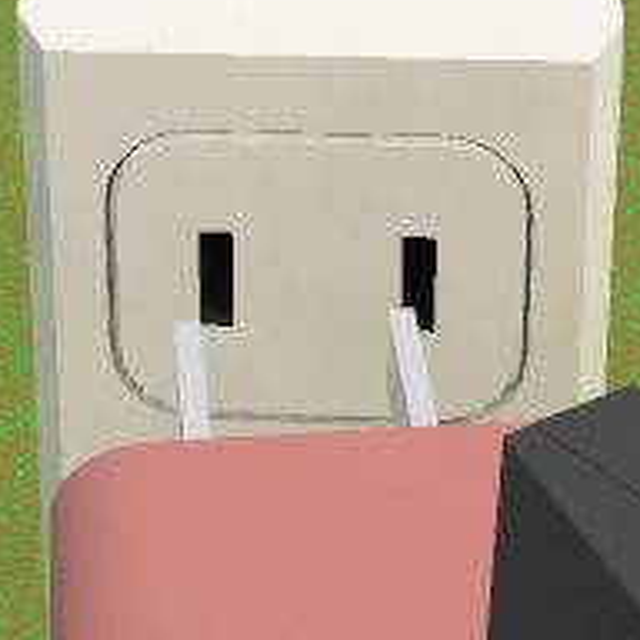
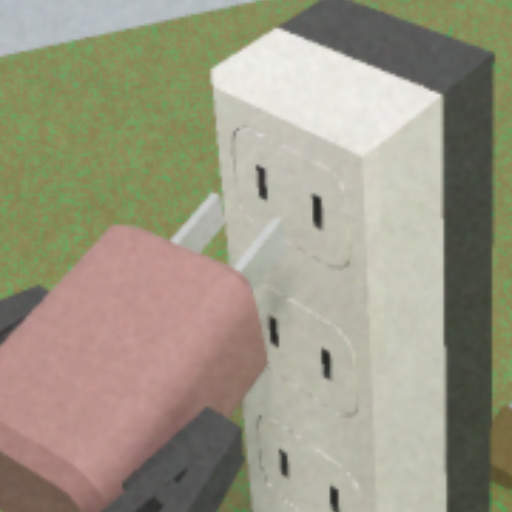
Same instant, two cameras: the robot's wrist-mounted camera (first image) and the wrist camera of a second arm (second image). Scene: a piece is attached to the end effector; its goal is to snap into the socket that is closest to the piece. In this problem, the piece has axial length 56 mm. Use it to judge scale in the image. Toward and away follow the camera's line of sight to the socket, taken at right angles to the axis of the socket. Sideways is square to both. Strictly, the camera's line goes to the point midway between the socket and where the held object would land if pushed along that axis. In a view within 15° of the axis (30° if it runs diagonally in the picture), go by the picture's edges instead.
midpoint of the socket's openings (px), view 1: (316, 282)
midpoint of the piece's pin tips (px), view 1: (293, 351)
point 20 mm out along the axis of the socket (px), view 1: (305, 478)
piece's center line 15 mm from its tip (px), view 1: (320, 537)
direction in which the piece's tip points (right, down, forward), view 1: [-0.05, -0.50, 0.86]
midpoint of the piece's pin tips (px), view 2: (250, 218)
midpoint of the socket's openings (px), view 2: (289, 197)
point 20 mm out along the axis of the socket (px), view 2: (208, 260)
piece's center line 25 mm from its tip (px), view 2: (160, 327)
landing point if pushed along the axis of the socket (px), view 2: (284, 191)
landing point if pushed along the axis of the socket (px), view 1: (298, 273)

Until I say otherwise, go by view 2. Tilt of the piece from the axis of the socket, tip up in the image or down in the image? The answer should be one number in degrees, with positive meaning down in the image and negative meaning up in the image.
-11

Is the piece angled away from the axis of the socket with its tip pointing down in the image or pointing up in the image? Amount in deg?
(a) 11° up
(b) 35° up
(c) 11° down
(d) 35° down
a

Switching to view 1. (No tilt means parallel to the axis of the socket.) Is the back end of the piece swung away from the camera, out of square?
Yes

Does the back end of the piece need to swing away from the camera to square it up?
No

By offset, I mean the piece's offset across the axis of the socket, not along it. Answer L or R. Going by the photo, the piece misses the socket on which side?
L
